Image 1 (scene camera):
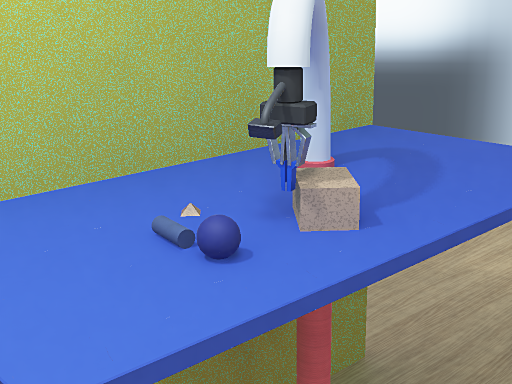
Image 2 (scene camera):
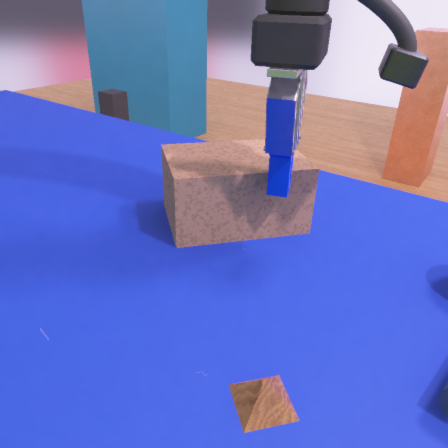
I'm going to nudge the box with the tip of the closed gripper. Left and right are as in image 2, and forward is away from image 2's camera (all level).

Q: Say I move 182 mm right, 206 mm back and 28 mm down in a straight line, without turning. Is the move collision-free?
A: Yes.
